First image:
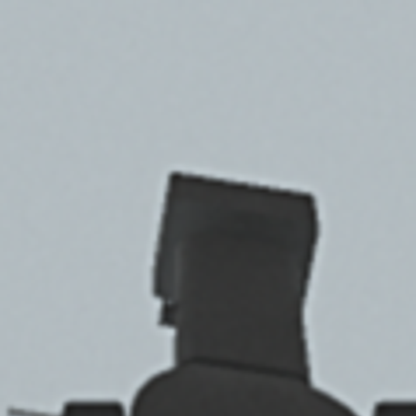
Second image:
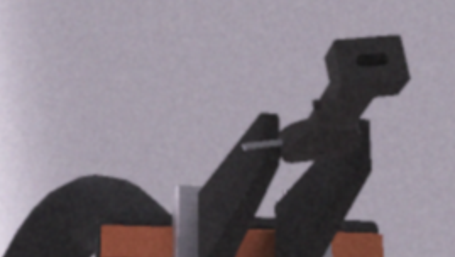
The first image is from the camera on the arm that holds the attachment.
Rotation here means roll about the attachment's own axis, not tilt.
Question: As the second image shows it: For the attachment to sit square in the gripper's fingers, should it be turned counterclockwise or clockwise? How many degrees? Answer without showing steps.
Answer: 10° clockwise

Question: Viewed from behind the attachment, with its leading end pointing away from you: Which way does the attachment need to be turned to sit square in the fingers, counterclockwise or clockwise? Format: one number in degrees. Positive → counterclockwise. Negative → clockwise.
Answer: +10

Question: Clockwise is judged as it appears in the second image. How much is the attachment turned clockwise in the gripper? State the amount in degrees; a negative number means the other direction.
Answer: -10
